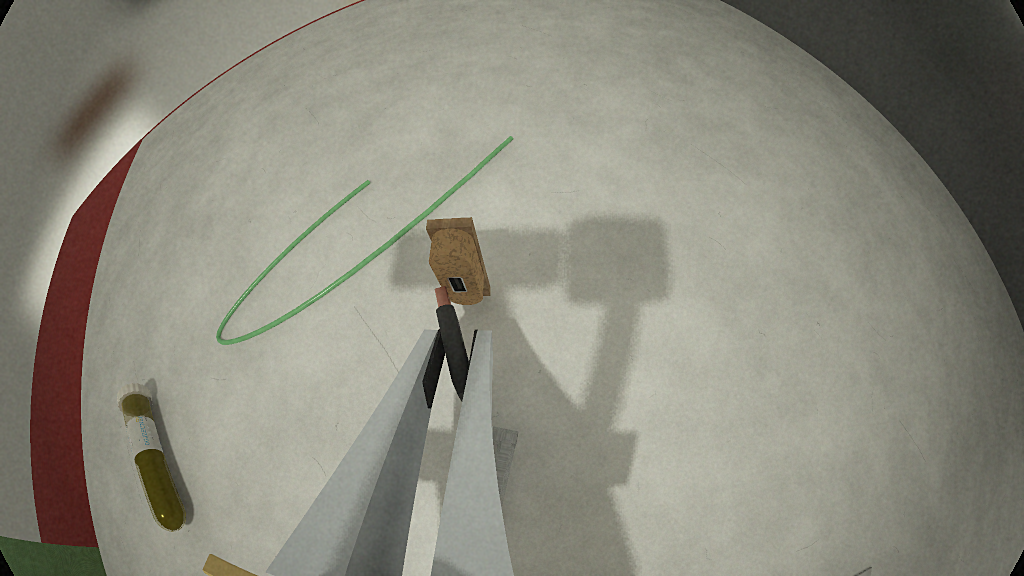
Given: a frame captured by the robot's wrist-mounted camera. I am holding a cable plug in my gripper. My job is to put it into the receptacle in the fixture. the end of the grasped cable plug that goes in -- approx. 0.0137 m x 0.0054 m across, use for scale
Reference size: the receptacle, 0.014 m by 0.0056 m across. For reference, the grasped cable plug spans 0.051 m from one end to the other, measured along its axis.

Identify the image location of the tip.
x=442, y=294
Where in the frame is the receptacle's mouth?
x=457, y=284
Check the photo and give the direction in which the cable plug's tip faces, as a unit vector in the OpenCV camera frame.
[-0.29, -0.80, 0.53]
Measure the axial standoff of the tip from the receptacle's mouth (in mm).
4
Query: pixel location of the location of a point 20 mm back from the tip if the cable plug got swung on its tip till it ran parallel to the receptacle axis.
x=438, y=335
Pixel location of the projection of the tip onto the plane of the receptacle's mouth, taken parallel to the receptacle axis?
x=443, y=287
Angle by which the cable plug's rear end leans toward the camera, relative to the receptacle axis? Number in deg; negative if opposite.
10
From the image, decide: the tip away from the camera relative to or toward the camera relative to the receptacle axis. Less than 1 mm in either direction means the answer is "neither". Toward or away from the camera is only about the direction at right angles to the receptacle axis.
Away
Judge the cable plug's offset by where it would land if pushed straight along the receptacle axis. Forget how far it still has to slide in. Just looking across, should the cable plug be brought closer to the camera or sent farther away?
closer
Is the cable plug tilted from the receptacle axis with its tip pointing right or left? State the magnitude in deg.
15° left
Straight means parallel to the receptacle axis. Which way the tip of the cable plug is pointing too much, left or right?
It points too much to the left.
